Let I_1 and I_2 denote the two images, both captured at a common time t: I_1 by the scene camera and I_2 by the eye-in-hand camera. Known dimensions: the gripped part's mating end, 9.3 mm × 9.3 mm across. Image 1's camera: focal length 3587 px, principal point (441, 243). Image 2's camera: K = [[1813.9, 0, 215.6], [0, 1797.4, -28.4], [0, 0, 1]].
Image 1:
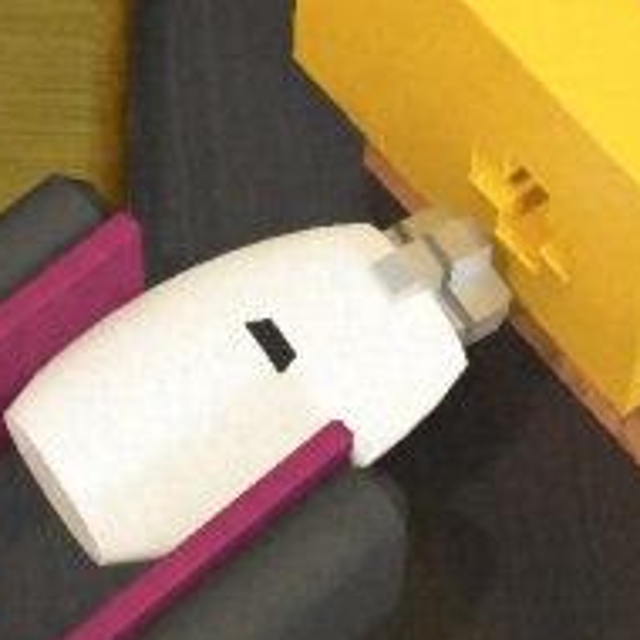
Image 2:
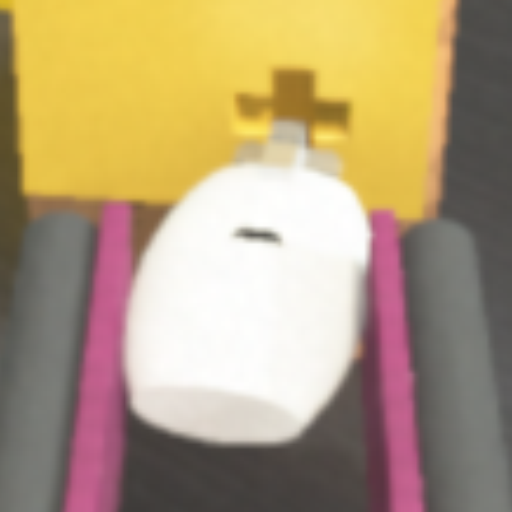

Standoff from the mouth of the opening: 4 mm
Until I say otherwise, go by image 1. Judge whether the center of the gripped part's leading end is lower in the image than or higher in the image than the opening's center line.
Lower
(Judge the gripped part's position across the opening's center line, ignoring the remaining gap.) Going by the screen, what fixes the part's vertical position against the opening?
Bring it higher
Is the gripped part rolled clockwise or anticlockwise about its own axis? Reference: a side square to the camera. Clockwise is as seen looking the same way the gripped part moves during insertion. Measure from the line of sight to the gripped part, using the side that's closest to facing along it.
Anticlockwise
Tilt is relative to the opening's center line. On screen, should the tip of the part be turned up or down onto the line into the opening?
up
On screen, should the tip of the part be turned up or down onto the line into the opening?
up
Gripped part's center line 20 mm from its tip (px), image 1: (233, 391)
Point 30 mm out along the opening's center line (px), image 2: (266, 336)
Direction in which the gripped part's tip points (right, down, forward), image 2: [0.20, -0.47, 0.86]
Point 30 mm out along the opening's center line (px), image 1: (176, 450)
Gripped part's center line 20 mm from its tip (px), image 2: (250, 295)
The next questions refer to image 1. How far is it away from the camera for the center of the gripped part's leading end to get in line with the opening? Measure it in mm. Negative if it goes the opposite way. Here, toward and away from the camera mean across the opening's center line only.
-2
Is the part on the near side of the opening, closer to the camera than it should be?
No
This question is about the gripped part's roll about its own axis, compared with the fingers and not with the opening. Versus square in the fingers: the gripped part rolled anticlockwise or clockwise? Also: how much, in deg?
0.2° clockwise
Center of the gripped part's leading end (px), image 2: (290, 158)
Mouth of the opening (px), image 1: (521, 214)
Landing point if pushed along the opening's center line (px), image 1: (521, 229)
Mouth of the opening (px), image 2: (291, 117)
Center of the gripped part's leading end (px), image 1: (477, 259)
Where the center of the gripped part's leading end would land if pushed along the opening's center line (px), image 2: (293, 132)
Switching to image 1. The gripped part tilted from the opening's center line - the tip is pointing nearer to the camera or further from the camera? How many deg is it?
0.8° nearer
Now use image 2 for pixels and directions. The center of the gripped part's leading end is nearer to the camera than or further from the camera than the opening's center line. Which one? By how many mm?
2 mm further
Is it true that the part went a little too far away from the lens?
Yes
